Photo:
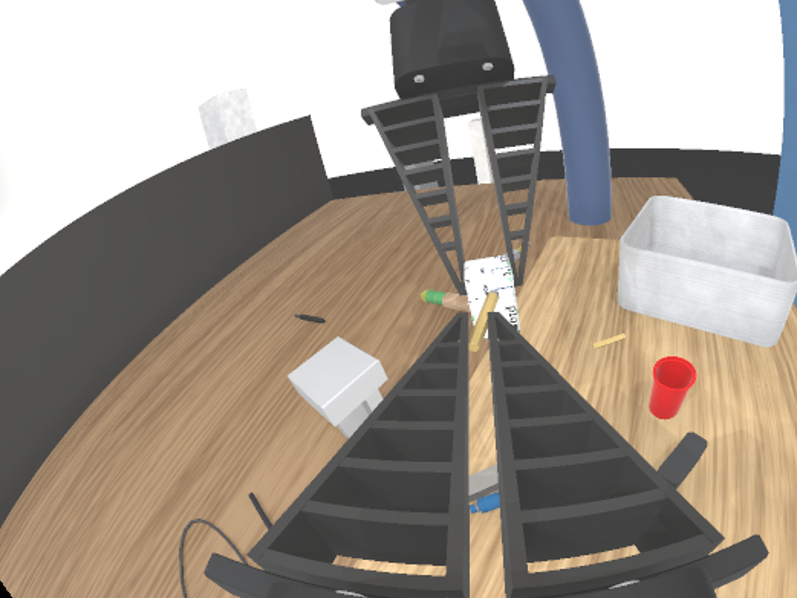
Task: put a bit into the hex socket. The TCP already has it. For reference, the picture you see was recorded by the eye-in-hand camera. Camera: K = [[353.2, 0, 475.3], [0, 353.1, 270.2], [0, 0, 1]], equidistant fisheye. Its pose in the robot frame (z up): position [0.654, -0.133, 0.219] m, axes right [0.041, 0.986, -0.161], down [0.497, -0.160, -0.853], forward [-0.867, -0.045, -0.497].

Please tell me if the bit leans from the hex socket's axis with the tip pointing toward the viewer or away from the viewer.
Toward
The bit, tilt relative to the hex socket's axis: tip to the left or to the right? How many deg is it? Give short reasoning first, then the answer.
Tip at [492, 296]
30 mm back along its center line: [474, 343]
If it were straight, that would be at [498, 337]
The difference has a component of 25.2 px to the left
At about 2.79 px/mm, that's 25.2 / 2.79 = 9.0 mm
Its rear end leans asin(9.0 / 30) = 17° that way, so its tip points to the right
So: 17° right
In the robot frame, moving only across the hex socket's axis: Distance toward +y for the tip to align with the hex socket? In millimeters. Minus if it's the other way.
0.0
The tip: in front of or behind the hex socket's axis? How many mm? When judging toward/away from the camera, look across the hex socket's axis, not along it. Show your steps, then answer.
Tip at [492, 296], hex socket at [492, 295]
Gap along the axis ≈ 0.8 mm
Pushed straight in, it lands at [492, 295]
Its miss has a component of 0.3 px toward the viewer
Scale that way ≈ 2.02 px/mm
Offset = 0.3 / 2.02 = 0.1 mm
So: 0.1 mm in front
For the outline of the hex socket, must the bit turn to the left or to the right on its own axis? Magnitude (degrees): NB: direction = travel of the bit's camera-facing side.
Unclear from this view: probably between 1° left and 34° right. A closer look or another angle would help.
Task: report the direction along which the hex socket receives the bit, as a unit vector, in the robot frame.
[-1.00, 0.00, -0.08]
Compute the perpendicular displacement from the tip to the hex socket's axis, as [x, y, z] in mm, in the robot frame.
[0.0, 0.0, -0.1]
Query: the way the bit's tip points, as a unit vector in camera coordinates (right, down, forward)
[0.26, -0.51, 0.82]
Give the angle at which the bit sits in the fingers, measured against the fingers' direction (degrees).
19
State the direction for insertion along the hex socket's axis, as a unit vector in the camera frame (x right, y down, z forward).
[-0.03, -0.42, 0.91]
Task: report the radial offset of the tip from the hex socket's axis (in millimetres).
0.1
